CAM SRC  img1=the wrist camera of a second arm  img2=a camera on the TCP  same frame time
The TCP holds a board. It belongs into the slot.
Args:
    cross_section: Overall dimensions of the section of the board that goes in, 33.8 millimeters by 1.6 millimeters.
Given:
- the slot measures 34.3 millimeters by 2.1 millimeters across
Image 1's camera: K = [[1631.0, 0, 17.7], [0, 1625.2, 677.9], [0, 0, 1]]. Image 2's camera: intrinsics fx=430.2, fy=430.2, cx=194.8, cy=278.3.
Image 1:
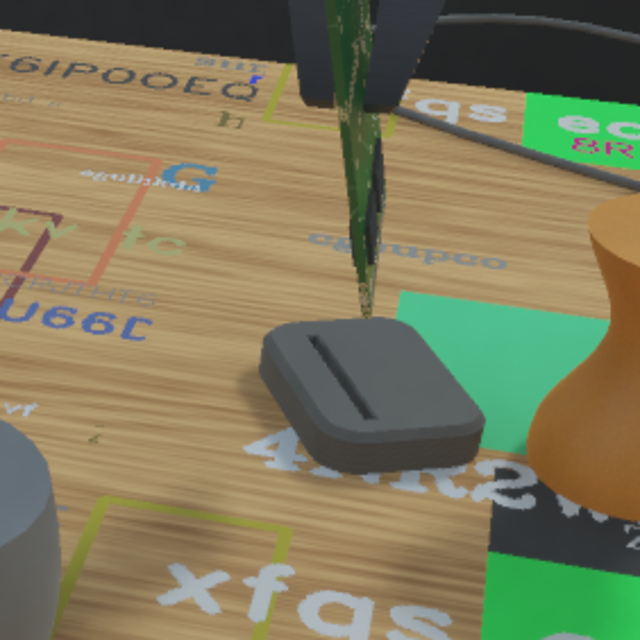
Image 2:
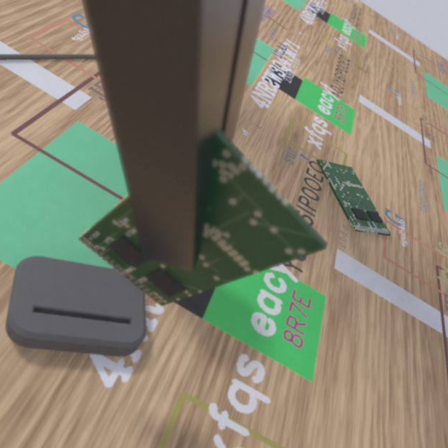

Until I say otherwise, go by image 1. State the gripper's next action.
Swing the board's top 12 degrees right and 18 degrees to the far side, pivoting on its leading end. Turn it 25 degrees counterclockwise, as seen from its top. Shift the board 2 mm left and 5 mm to the far side. Then guide it straight in.
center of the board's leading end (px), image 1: (374, 256)
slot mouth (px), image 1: (340, 375)
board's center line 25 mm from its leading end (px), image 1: (363, 146)
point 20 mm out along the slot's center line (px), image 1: (356, 283)
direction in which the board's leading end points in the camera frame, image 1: [0.25, 0.57, 0.78]
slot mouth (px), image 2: (84, 315)
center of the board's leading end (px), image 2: (122, 272)
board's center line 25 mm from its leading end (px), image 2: (163, 250)
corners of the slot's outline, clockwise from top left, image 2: (34, 306), (131, 319), (131, 323), (33, 311)
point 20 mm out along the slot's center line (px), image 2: (98, 284)
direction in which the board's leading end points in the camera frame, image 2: [-0.58, 0.23, 0.79]
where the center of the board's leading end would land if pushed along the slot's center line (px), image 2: (100, 317)
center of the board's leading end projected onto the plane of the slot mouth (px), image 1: (350, 389)

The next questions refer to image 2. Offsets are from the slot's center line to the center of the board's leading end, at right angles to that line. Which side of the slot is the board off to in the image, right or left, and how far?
Right, 5 mm

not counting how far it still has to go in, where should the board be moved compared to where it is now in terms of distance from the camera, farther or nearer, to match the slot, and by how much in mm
nearer, 2 mm
